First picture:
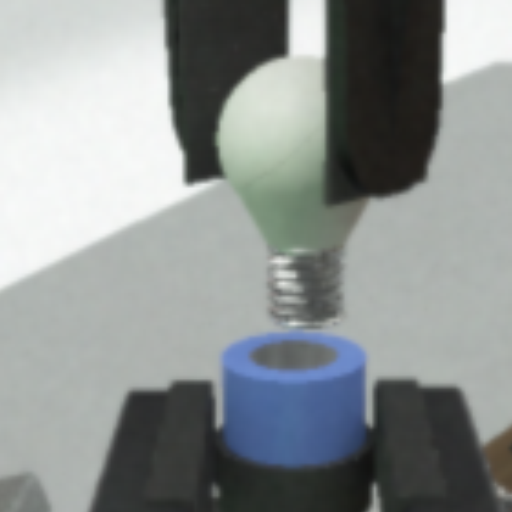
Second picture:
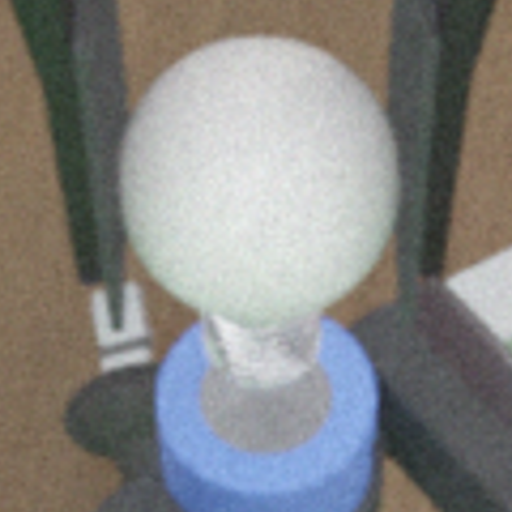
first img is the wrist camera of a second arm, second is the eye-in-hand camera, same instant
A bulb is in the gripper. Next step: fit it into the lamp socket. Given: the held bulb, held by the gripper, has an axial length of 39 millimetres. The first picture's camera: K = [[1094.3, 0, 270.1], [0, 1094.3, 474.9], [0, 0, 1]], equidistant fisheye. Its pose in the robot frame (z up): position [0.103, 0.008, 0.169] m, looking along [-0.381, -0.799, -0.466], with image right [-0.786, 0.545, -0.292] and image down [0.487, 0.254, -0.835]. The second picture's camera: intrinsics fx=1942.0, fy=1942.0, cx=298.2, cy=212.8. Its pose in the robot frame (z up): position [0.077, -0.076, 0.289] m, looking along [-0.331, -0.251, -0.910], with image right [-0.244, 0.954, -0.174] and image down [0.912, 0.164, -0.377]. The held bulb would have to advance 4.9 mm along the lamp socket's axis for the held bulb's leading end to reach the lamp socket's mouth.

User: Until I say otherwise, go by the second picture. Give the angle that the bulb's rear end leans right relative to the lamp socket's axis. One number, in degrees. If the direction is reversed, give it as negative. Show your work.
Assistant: Leading end at [262, 339]
30 mm back along its center line: [258, 157]
If it were straight, that would be at [258, 157]
The difference has a component of 0.0 px right
At about 11.67 px/mm, that's 0.0 / 11.67 = 0.0 mm
Its rear end leans asin(0.0 / 30) = 0° that way
=> 0

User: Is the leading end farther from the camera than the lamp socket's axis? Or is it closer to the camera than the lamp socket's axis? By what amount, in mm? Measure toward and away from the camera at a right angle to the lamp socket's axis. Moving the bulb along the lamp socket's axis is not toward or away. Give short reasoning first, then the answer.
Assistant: The second picture: leading end at [262, 339], lamp socket at [266, 395]
The first picture: leading end at [306, 317], lamp socket at [293, 355]
Let g be the gap along the axis, d the offset away from the second picture's camera, and s the offset to the right in the second picture
s ≈ -0.2 mm
In the second picture it looks 5.5 mm out along the axis: 0.49 g + 0.87 d = 5.5
In the first picture it looks 5.6 mm out along the axis: 0.94 g + 0.27 d - 0.21 s = 5.6
Solving: g = 4.9 mm, d = 3.6 mm
=> farther, 3.6 mm
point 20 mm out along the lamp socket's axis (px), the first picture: [292, 224]
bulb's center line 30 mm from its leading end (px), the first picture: [304, 118]
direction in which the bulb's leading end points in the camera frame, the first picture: [0.02, 0.90, 0.44]
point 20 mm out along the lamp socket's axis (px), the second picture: [264, 286]
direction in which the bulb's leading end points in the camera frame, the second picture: [0.00, 0.57, 0.82]
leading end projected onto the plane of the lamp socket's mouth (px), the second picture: [263, 364]
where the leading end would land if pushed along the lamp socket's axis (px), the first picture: [306, 348]

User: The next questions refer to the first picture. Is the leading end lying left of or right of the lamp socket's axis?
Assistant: right

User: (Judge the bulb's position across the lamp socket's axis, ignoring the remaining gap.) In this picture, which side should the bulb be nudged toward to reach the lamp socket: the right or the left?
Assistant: It should be nudged toward the left.
